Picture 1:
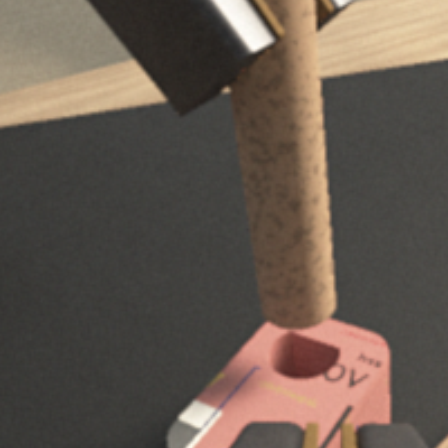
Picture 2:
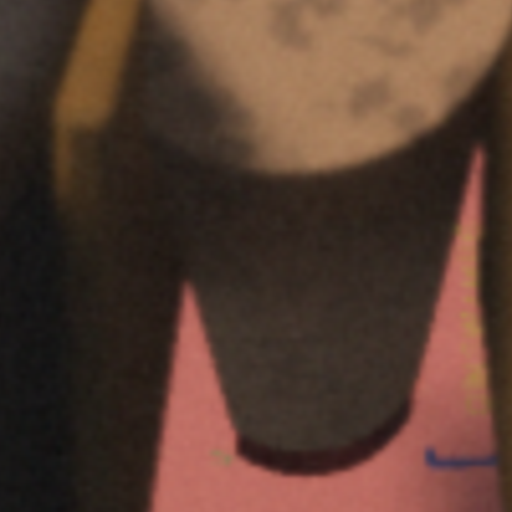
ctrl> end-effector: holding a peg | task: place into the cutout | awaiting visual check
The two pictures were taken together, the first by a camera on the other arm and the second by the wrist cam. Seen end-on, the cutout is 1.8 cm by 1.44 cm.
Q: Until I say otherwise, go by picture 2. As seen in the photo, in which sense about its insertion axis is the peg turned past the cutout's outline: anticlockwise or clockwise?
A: clockwise
